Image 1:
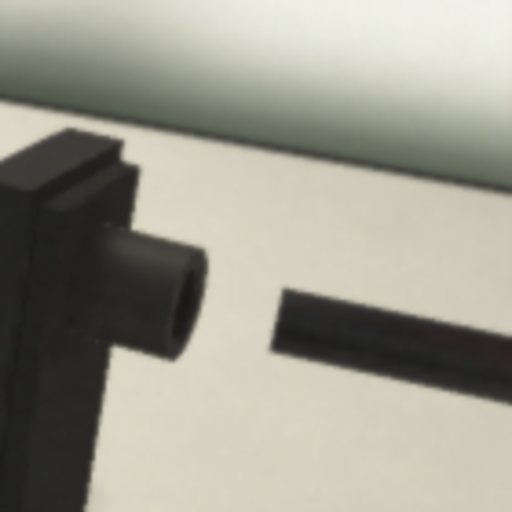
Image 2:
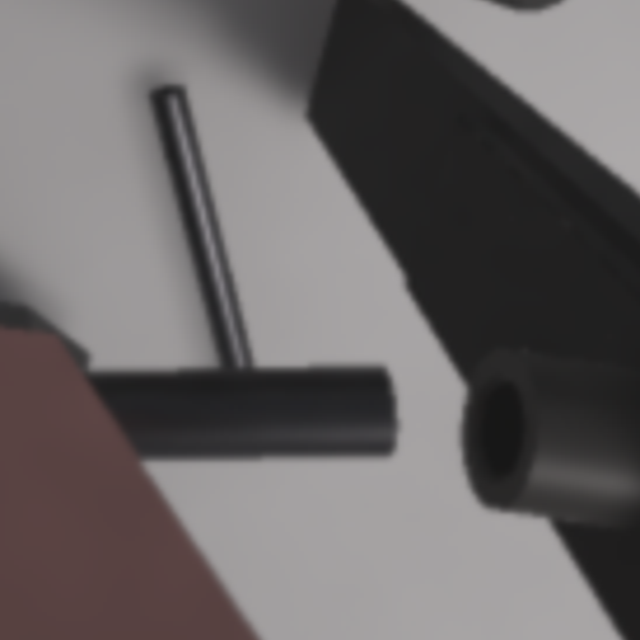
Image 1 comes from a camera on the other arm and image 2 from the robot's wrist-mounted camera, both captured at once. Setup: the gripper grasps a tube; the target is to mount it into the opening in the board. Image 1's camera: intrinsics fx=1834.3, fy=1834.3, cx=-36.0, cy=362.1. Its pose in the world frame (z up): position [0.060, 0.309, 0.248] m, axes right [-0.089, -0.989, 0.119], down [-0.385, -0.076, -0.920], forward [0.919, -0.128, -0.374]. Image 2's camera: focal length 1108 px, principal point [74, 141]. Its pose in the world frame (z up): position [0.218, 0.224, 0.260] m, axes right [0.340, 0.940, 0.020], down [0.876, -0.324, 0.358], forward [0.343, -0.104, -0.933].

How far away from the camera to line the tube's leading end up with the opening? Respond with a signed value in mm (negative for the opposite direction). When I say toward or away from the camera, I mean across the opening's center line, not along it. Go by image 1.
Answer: 1.6

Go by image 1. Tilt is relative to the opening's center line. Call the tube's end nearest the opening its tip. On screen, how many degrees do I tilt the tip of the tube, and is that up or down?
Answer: 3°, up

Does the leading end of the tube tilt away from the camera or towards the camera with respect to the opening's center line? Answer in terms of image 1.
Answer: towards

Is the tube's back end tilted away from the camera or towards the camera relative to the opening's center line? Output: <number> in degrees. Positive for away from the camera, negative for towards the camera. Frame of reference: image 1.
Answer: 12

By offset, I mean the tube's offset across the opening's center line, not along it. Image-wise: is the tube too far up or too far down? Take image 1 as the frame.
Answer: Too far up
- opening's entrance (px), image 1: [187, 304]
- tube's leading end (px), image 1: [275, 319]
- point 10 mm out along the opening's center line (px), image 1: [254, 322]
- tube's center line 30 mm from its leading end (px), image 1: [493, 366]
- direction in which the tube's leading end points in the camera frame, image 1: [-0.96, -0.22, 0.16]
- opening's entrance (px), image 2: [496, 428]
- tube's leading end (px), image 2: [385, 410]
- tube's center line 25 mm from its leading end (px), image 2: [145, 414]
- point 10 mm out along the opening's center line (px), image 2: [407, 414]
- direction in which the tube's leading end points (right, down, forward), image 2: [1.00, -0.02, -0.01]
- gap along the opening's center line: 13.2 mm
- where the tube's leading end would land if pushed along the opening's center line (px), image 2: [506, 428]
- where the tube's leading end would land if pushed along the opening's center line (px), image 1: [186, 296]
